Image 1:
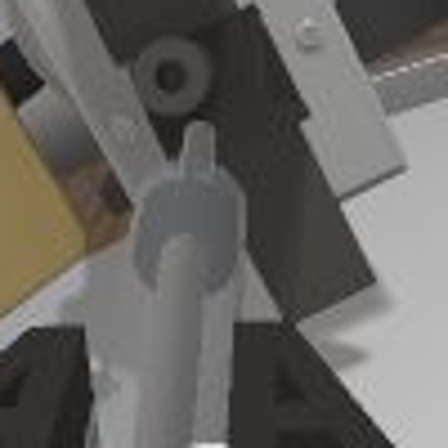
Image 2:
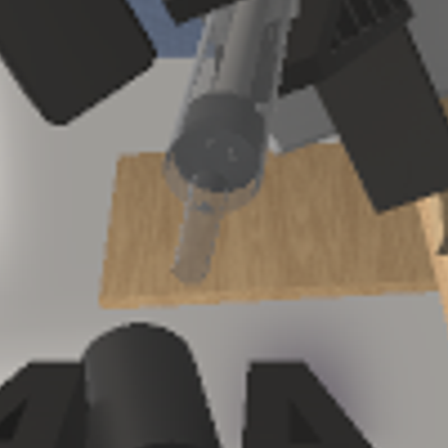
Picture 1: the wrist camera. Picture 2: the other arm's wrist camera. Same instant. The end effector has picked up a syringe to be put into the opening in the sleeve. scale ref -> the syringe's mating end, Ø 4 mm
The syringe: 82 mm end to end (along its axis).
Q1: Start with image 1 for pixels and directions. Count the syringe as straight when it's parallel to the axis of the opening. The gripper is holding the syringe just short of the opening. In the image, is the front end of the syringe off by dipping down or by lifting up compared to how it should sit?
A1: up
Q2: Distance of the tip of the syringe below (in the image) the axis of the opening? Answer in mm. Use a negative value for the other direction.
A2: 6
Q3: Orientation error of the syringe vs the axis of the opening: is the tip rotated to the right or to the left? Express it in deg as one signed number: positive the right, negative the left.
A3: 0.0
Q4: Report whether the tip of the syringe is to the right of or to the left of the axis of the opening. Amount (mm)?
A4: right, 5 mm
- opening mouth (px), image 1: (170, 76)
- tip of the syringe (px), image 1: (200, 134)
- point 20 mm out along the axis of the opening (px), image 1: (156, 82)
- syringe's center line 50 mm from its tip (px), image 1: (167, 401)
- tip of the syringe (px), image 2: (189, 271)
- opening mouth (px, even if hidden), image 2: (136, 376)
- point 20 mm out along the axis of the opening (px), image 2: (112, 263)
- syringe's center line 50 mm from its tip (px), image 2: (243, 42)
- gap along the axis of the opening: 20 mm
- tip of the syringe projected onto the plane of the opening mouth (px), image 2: (227, 383)
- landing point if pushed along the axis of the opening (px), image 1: (209, 121)
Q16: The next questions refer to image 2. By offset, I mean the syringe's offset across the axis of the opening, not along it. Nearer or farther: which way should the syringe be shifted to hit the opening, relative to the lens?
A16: Nearer
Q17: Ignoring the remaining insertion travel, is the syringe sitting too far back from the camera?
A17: Yes.
